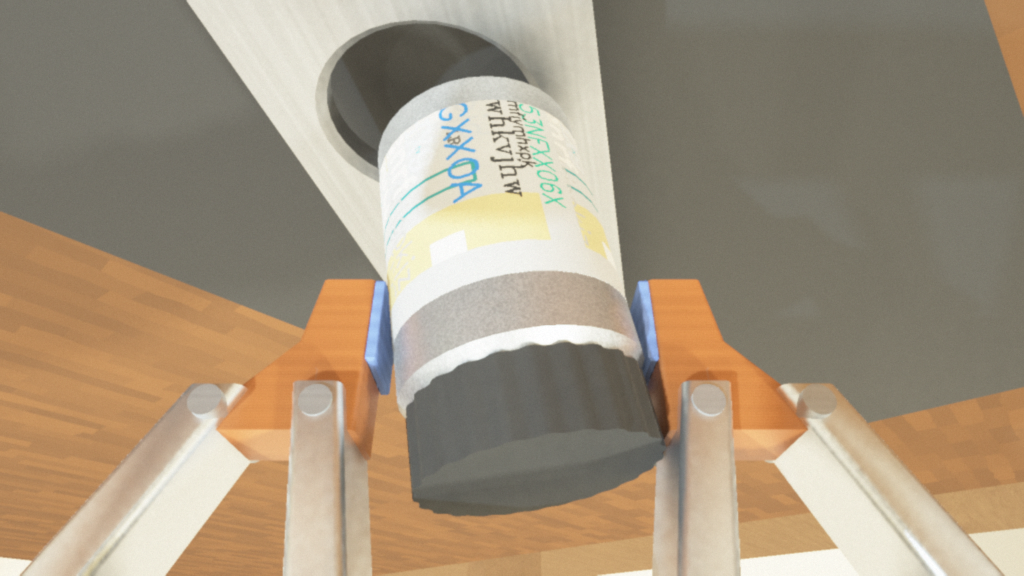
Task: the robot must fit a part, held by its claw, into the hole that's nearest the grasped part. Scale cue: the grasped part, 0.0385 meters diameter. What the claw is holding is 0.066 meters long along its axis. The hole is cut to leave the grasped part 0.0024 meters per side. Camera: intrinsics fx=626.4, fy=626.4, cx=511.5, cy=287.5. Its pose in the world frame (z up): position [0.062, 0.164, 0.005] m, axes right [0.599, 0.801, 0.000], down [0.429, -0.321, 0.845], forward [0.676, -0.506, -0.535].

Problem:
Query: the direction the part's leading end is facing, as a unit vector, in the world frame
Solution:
[-0.09, -0.14, -0.99]
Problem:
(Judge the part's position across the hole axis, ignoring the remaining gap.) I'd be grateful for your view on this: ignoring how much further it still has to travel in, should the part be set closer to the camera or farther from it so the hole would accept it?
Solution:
farther
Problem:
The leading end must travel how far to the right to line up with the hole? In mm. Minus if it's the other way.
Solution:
-9.2
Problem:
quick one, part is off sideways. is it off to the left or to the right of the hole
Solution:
to the right
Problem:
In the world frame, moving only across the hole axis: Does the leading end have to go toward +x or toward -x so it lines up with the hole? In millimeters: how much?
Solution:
-x, 5.1 mm
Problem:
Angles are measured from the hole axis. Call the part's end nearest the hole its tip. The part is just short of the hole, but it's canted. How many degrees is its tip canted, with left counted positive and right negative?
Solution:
+10°
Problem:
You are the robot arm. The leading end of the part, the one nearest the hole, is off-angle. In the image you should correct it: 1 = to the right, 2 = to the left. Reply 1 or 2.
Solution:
1
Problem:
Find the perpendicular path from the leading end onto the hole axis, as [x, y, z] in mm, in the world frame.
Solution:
[-5.1, -7.8, 0.0]
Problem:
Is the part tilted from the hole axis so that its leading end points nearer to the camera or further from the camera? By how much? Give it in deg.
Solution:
Further, 2°
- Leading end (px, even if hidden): (475, 150)
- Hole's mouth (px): (432, 121)
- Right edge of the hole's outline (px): (534, 131)
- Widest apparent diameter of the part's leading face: 172 px
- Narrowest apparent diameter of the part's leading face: 126 px
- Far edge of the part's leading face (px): (469, 207)
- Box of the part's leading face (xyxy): [388, 78, 559, 207]
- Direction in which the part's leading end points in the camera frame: [-0.17, -0.83, 0.54]
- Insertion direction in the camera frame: [0.00, -0.84, 0.54]
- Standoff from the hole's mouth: 8.7 mm
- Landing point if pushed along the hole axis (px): (476, 119)
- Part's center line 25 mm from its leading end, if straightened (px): (471, 251)
